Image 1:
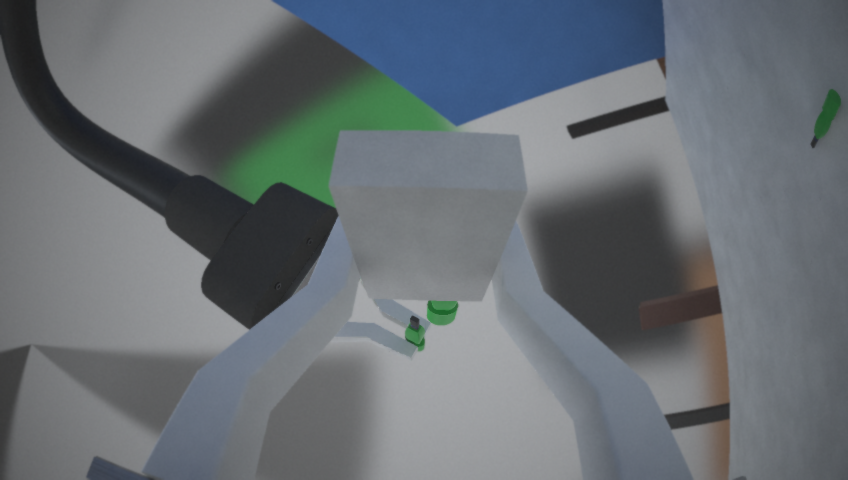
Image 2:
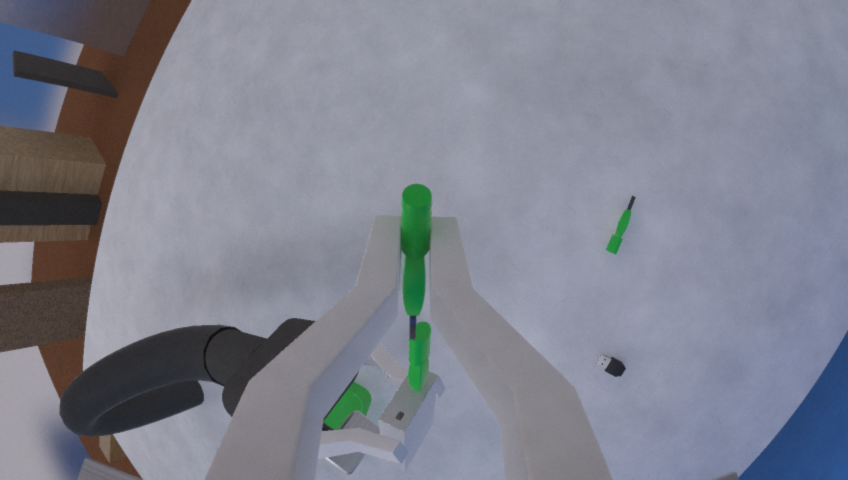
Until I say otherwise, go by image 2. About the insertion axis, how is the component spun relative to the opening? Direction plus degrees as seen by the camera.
CCW 26.8°
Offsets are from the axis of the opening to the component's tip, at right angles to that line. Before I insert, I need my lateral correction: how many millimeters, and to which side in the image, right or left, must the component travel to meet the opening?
6 mm, left
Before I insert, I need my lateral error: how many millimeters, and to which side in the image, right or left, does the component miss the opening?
6 mm, right
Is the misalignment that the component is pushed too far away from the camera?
Yes
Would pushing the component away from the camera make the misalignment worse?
Yes
